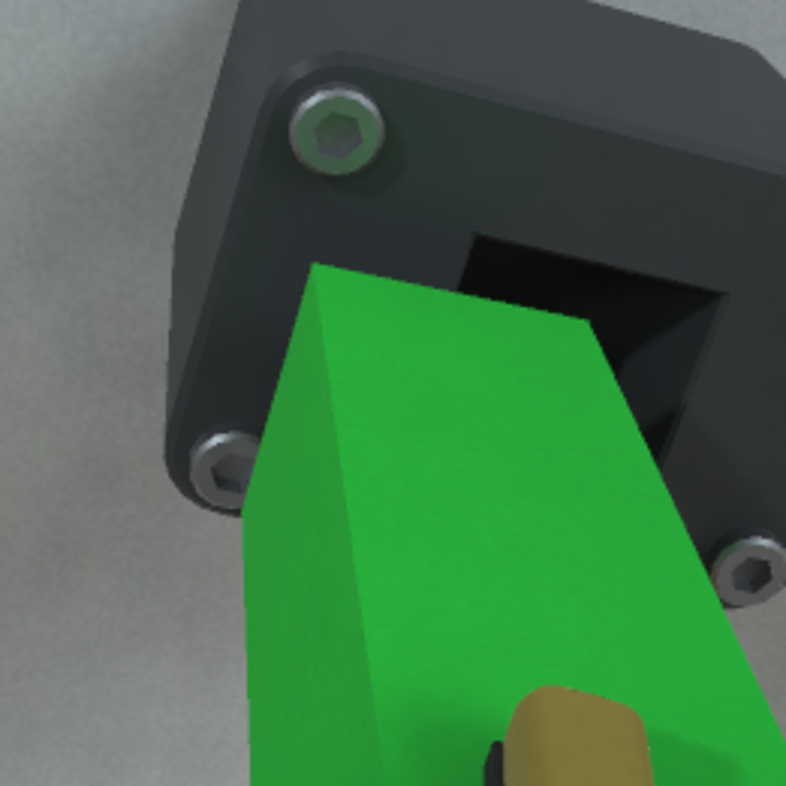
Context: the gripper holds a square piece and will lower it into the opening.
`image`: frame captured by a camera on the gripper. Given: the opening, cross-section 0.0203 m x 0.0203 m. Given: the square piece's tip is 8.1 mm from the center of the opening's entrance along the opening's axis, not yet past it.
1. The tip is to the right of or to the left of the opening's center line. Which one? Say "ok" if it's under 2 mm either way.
Left

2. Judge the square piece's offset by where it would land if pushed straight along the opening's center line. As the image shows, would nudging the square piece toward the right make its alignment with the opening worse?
No

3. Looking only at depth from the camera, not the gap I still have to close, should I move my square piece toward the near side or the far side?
Toward the far side.

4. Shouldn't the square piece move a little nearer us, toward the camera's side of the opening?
No

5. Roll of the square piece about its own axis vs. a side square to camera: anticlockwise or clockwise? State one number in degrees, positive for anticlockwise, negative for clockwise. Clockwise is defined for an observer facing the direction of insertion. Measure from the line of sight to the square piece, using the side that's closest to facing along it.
-27

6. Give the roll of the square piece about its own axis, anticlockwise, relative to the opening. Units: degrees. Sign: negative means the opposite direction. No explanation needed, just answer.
1
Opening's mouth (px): (560, 384)
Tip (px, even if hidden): (412, 411)
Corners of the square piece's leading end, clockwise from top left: (319, 269), (573, 323), (497, 542), (252, 499)
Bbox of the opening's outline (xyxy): [397, 238, 724, 518]
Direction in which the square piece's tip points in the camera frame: [-0.13, -0.36, 0.92]
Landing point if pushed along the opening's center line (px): (400, 358)
